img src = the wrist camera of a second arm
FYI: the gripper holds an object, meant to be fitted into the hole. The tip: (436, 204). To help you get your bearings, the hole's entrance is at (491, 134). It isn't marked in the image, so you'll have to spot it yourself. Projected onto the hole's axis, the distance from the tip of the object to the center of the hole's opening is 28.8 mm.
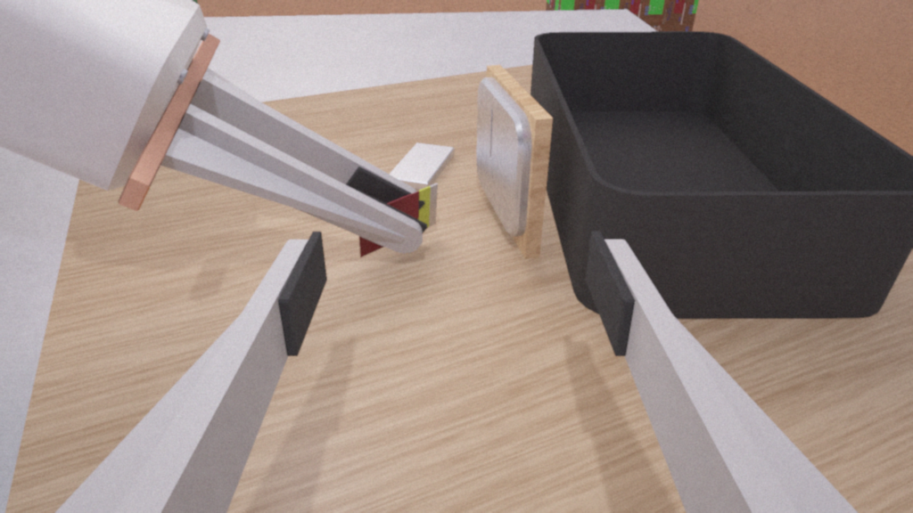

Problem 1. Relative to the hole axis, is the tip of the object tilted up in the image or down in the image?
Up

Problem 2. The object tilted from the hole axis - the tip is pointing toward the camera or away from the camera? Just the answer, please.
Away

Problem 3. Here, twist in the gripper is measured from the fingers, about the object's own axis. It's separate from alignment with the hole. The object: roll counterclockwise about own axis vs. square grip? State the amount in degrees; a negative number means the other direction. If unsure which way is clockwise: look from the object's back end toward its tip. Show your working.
Across its tip, its midline runs from (435, 223) to (437, 183)
Square in the fingers, that would run from (435, 223) to (437, 184)
So it's rolled about 1° counterclockwise
=> 1

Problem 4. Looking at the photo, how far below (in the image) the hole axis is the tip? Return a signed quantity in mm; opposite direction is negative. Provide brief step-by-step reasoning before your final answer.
Tip at (436, 204), hole at (491, 134)
Gap along the axis ≈ 28.8 mm
Pushed straight in, it lands at (497, 197)
Its miss has a component of 62.8 px down in the image
Scale that way ≈ 2.2 px/mm
Offset = 62.8 / 2.2 = 28.5 mm
=> 28.5

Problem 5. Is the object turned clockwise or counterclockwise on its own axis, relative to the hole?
Clockwise

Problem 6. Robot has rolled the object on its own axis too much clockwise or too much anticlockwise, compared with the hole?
clockwise
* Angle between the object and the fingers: 45 degrees
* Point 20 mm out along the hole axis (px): (448, 138)
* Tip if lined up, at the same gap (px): (429, 140)
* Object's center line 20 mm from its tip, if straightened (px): (392, 209)
